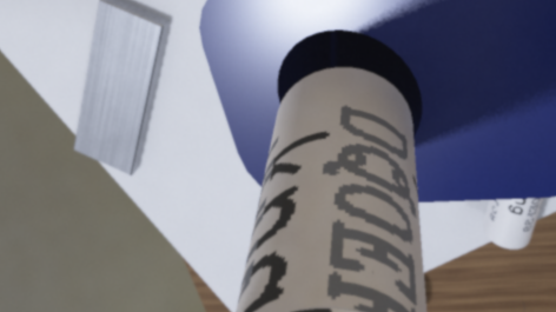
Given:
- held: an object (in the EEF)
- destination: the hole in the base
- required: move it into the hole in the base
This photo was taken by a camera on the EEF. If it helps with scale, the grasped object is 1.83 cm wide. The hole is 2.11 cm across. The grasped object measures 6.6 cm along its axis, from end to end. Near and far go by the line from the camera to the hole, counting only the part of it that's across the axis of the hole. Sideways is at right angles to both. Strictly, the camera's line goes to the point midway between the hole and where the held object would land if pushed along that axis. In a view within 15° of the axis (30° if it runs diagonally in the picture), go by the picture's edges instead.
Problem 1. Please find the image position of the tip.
(344, 125)
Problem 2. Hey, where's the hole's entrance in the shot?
(348, 98)
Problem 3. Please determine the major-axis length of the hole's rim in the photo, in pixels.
152
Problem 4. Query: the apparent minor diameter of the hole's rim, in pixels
125
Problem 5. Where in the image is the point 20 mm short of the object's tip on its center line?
(337, 226)
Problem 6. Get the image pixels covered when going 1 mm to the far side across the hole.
6.0
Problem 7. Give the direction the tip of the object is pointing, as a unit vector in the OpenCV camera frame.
[0.00, -0.38, 0.92]
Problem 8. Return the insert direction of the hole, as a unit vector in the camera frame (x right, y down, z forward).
[0.26, -0.36, 0.90]
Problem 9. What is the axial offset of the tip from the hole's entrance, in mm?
4.3
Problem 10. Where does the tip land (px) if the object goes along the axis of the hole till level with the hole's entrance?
(353, 109)
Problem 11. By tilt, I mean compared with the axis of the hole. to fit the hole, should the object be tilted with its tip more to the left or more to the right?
right
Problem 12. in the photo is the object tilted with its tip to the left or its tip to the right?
left
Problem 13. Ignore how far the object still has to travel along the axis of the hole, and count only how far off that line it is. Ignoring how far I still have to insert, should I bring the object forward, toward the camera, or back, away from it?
I should bring it forward.
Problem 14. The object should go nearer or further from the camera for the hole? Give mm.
Nearer, 1.1 mm.
